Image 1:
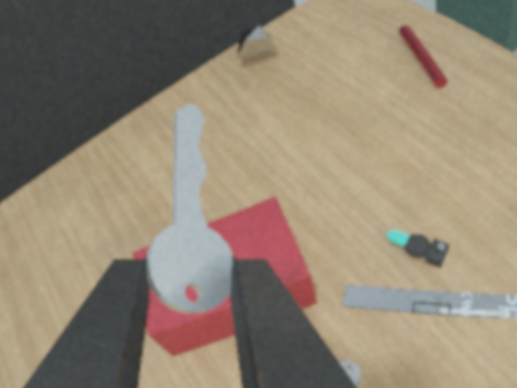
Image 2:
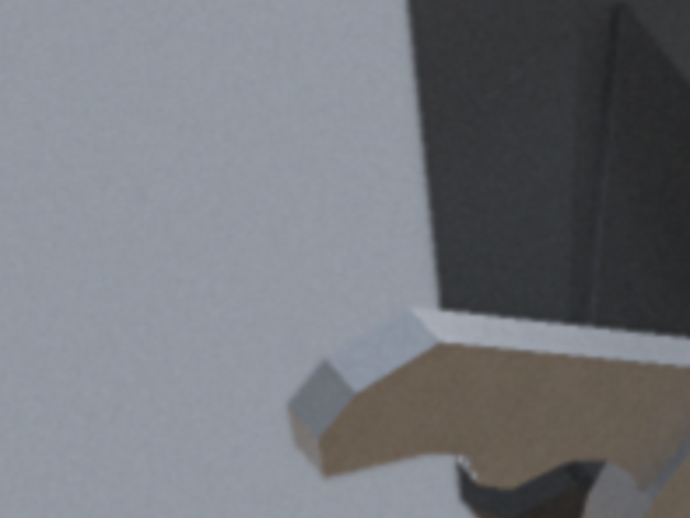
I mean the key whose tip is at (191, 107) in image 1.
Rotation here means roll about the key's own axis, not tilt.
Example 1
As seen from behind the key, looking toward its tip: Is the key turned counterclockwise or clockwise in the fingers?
clockwise

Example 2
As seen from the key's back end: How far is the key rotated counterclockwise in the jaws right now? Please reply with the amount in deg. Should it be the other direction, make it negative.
-22
